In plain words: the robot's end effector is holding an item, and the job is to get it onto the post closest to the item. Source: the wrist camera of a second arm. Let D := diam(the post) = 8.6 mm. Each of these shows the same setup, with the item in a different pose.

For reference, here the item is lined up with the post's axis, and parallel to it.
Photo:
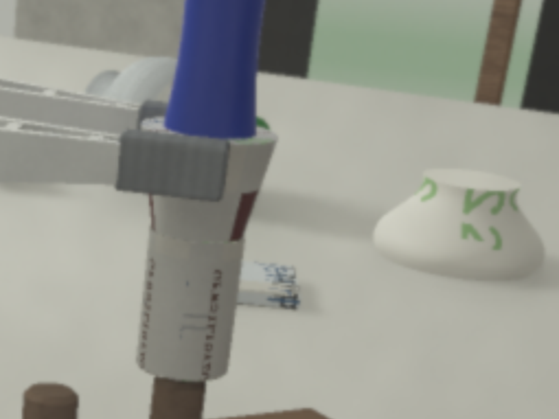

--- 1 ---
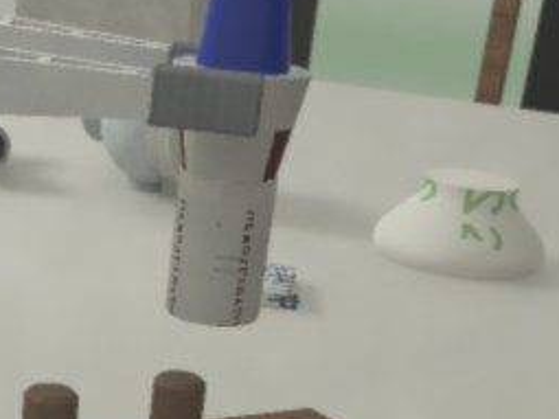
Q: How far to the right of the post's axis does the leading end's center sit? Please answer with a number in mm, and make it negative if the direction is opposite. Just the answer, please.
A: 4

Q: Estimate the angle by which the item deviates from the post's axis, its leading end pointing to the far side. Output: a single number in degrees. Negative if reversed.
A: 0

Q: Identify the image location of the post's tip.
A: (180,376)

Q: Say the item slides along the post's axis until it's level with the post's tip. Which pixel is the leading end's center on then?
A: (203,378)

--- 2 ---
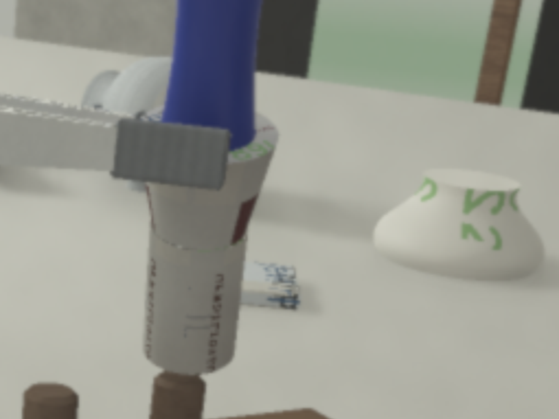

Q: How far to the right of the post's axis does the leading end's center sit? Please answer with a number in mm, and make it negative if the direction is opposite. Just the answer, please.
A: 1

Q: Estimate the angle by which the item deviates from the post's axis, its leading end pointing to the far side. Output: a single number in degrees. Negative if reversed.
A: 15

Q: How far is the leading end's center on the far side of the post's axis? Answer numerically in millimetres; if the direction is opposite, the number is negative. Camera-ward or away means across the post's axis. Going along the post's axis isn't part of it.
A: 1

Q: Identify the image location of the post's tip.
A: (180,376)

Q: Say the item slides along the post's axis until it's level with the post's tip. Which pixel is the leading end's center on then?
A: (185,375)
